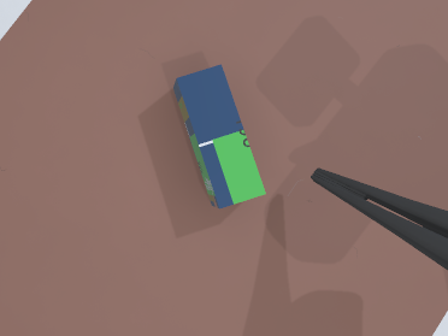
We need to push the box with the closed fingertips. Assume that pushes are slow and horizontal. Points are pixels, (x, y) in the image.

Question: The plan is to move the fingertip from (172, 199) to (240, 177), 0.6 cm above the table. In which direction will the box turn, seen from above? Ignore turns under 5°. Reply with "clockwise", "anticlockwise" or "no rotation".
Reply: anticlockwise

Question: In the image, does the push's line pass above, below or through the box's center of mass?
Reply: Below it

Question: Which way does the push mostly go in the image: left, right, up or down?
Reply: right
